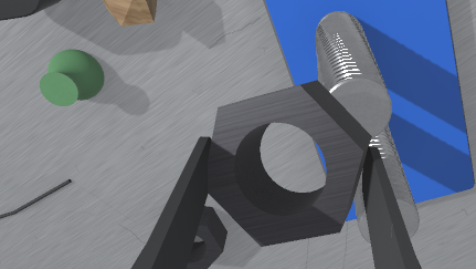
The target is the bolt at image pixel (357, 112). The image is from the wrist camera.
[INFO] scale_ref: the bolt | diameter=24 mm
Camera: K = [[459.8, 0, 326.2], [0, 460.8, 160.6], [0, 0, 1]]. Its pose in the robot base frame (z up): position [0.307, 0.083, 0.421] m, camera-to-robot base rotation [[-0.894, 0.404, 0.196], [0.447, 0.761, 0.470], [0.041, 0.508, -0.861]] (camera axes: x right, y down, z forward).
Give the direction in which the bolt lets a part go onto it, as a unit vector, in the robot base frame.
[0.00, 0.00, -1.00]
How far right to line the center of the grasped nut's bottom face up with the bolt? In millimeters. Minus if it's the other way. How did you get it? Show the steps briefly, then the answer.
Leading end at (299, 153), bolt at (357, 112)
Gap along the axis ≈ 17.1 mm
Pushed straight on, it lands at (300, 127)
Its miss has a component of 58.2 px left
Scale that way ≈ 3.06 px/mm
Offset = 58.2 / 3.06 = 19.0 mm
Answer: 19.0
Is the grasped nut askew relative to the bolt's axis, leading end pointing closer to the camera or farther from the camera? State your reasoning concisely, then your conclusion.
Leading end at (299, 153)
20 mm back along its center line: (279, 169)
If it were straight, that would be at (298, 191)
The difference has a component of 20.2 px closer to the camera
At about 3.29 px/mm, that's 20.2 / 3.29 = 6.1 mm
Its back end leans asin(6.1 / 20) = 18° that way, so its leading end points farther from the camera
Answer: farther
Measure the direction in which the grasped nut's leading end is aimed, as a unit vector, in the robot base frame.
[-0.08, 0.36, -0.93]
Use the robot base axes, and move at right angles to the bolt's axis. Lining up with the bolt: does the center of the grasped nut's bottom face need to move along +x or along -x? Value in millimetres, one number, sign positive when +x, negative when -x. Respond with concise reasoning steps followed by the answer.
Move right ≈ 19.0 mm, along [-0.93, 0.36, 0.00]
Move farther from the camera ≈ -3.2 mm, along [0.36, 0.93, 0.00]
x: 19.0 × -0.93 + -3.2 × 0.36 = -18.8 mm
Answer: -18.8
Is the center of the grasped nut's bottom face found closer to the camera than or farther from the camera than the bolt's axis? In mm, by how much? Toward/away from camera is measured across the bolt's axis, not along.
farther, 3.2 mm
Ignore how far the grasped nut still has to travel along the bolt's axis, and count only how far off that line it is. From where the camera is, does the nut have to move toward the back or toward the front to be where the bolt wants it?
front
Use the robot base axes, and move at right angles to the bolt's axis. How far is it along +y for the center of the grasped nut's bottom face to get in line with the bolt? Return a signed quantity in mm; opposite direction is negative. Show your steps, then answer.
Move right ≈ 19.0 mm, along [-0.93, 0.36, 0.00]
Move farther from the camera ≈ -3.2 mm, along [0.36, 0.93, 0.00]
y: 19.0 × 0.36 + -3.2 × 0.93 = 3.9 mm
Answer: 3.9
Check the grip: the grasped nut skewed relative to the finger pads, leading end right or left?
right
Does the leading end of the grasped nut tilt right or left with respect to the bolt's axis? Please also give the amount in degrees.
right, 12°
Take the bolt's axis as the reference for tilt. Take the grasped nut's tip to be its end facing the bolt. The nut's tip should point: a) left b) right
a
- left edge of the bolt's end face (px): (323, 115)
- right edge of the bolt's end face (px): (390, 108)
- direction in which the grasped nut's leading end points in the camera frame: [0.19, -0.23, 0.95]
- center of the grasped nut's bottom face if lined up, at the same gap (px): (362, 136)
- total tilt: 22°
